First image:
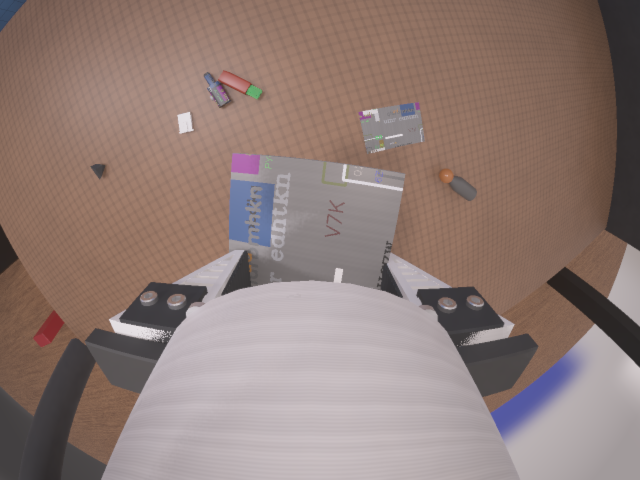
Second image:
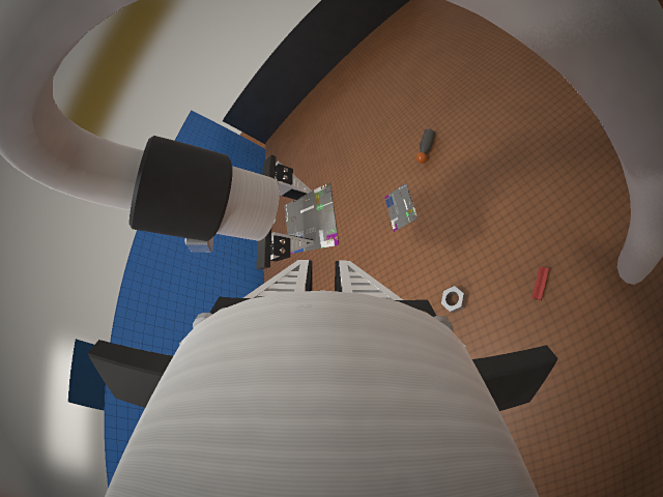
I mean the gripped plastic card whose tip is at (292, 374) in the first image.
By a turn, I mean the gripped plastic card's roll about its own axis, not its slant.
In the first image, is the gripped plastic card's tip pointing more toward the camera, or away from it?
Away

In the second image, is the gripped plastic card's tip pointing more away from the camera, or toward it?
Toward

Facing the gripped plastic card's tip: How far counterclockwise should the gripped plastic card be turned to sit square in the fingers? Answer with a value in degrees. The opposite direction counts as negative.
-12
